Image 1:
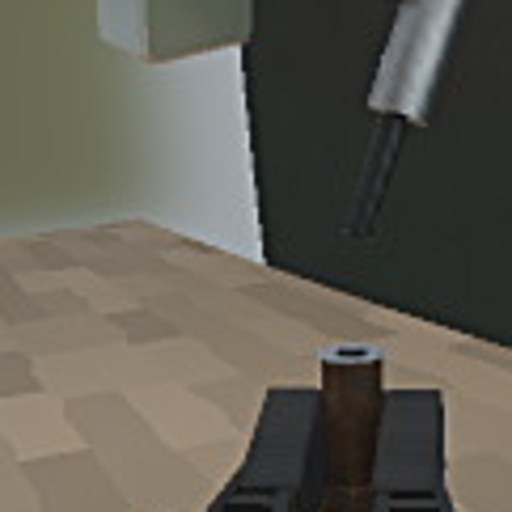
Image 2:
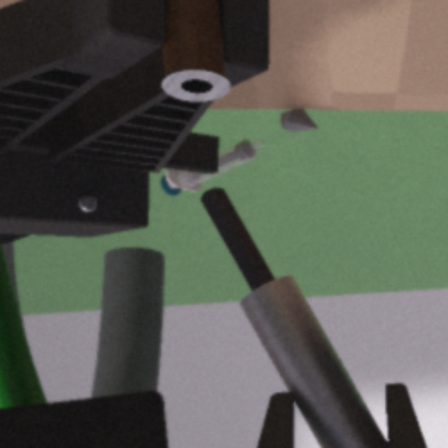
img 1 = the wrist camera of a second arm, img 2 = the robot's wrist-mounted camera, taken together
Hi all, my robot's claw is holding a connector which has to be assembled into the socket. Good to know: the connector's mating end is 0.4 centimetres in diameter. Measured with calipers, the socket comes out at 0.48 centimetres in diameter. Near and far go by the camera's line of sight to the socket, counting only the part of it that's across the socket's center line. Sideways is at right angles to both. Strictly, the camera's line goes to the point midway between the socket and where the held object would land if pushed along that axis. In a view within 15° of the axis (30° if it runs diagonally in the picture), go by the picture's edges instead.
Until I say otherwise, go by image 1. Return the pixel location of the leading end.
(356, 236)

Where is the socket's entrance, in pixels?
(351, 353)

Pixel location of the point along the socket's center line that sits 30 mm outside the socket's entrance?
(345, 144)

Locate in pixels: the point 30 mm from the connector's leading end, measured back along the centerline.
(424, 34)

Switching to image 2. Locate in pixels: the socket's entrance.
(197, 86)

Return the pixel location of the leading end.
(210, 192)

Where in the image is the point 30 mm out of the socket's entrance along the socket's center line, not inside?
(213, 267)

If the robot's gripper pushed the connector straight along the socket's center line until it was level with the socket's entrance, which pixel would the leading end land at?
(201, 92)

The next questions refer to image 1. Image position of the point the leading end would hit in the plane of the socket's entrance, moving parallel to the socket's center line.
(359, 356)

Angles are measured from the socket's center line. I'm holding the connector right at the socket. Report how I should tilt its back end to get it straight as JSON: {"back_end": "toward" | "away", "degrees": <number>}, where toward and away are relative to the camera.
{"back_end": "toward", "degrees": 9}

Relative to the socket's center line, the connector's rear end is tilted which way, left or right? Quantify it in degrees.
right, 20 deg

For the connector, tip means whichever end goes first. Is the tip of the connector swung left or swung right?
It's swung left.

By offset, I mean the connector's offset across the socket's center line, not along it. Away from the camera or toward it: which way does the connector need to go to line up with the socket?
away

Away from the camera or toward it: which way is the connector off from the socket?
toward

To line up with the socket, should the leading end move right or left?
left

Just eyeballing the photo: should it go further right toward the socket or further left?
It should go further left.
